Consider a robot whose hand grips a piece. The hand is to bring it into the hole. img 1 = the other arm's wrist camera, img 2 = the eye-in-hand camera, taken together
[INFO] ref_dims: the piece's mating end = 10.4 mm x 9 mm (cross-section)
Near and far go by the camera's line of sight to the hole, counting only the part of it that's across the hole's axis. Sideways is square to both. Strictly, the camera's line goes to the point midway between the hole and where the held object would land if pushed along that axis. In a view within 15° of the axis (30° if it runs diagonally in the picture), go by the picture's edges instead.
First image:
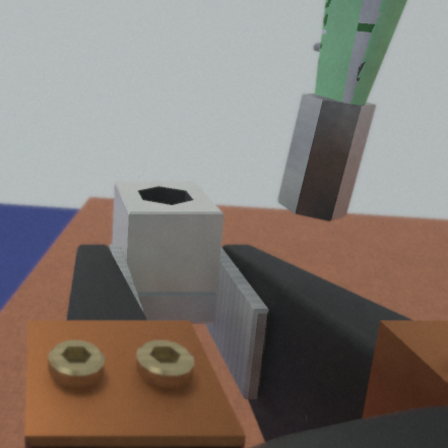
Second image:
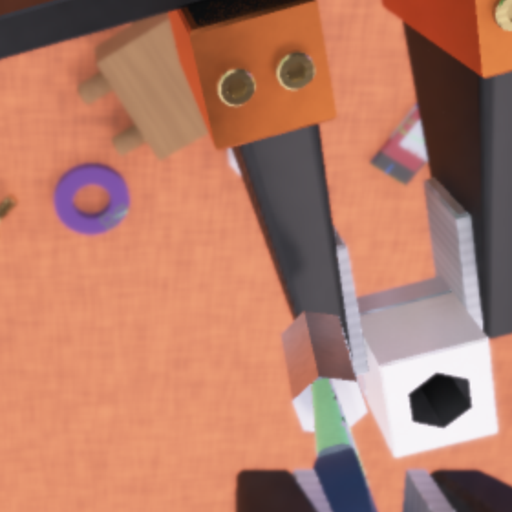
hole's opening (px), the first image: (164,195)
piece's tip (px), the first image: (310,209)
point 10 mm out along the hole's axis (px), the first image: (168,147)
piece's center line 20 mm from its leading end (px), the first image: (341,88)
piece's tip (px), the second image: (313,337)
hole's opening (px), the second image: (440,400)
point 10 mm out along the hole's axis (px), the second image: (461,435)
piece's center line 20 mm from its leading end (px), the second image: (331,413)
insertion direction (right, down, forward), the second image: [-0.05, -0.47, 0.88]
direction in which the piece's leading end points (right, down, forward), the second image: [0.05, -0.49, 0.87]
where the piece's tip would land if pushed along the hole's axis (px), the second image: (306,321)
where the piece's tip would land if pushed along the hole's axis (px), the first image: (306,237)
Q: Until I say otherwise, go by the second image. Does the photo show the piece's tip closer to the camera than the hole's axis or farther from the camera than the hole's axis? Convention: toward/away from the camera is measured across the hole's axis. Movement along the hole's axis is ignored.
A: closer
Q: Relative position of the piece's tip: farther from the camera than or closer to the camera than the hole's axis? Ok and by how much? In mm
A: 25.3 mm closer
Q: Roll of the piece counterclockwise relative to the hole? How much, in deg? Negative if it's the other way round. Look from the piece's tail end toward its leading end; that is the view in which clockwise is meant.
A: 7
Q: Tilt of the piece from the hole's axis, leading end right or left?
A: right
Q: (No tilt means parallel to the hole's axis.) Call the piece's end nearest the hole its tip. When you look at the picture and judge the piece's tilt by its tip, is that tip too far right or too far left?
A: The tip is too far right.
